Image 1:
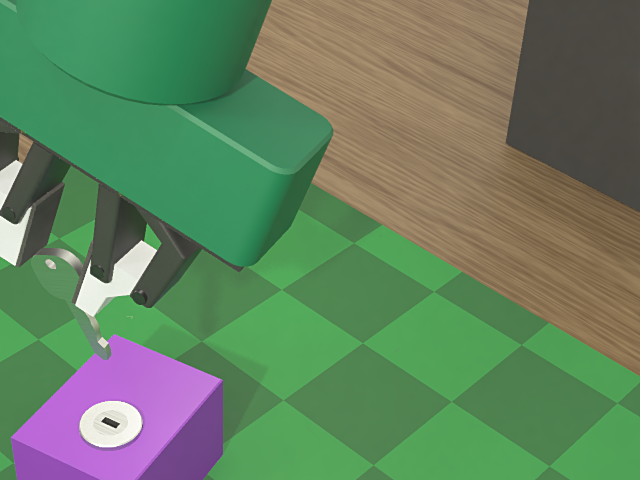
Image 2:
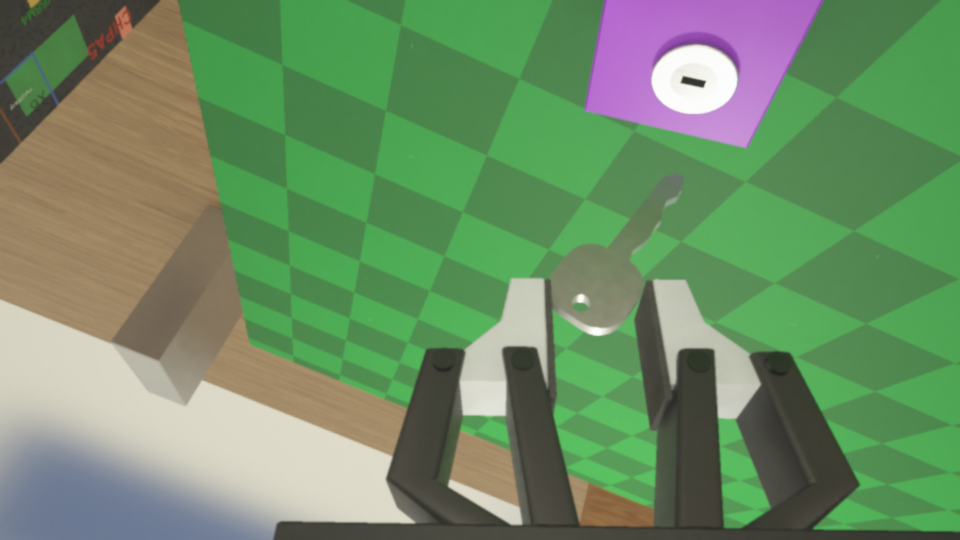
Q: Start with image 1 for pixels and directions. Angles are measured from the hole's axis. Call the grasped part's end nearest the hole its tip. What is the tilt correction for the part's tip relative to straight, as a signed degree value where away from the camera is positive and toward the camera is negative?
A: +8°

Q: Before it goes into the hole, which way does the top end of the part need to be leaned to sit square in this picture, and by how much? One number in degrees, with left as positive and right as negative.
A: -20°

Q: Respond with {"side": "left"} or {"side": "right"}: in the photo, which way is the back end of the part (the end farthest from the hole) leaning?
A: {"side": "left"}

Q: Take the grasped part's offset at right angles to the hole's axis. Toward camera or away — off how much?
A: 2.0 mm toward the camera.

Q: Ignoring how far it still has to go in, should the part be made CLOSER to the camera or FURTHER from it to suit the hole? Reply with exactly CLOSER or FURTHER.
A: FURTHER

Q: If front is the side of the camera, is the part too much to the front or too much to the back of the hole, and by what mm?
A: Too much to the front, 2.0 mm.

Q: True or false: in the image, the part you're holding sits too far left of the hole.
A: False

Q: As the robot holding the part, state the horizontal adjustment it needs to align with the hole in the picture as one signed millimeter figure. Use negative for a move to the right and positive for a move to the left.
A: +0.7 mm

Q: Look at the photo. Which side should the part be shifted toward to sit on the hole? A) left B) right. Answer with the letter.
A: A
